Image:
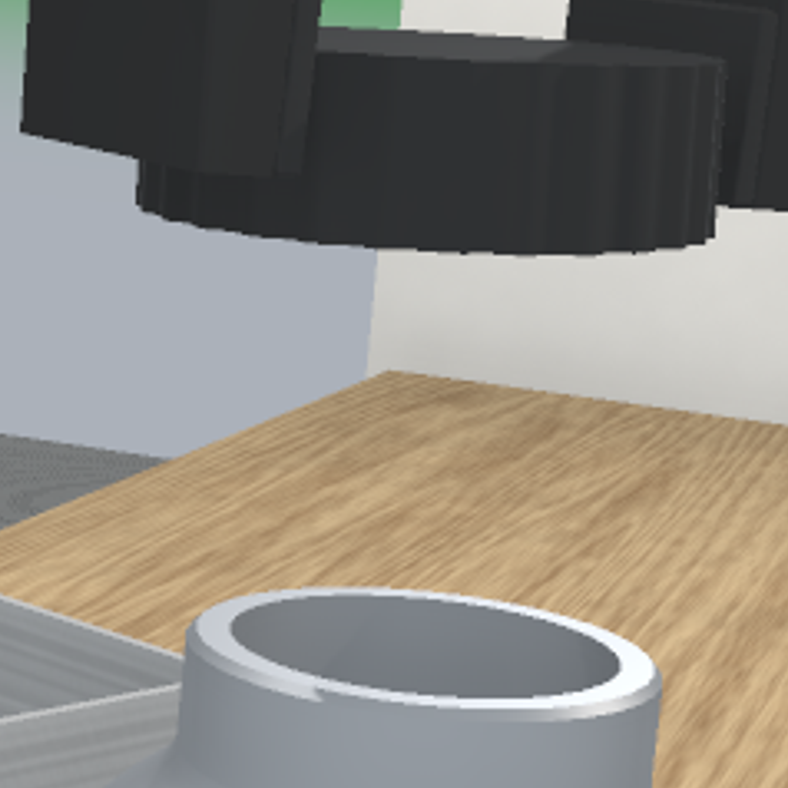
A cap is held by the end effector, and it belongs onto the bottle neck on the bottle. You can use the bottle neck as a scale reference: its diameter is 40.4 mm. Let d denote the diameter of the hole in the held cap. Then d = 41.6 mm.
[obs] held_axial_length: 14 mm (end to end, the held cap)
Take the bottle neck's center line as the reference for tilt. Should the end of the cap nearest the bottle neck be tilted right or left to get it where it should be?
left
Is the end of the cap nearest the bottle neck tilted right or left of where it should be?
right
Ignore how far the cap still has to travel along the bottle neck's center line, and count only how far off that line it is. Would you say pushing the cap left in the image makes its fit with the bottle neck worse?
Yes
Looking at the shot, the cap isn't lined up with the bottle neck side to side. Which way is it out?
Left
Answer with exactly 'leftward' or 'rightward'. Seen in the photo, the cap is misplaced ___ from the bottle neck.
leftward
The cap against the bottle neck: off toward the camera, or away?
toward the camera
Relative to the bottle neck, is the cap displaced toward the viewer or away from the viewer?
Toward the viewer
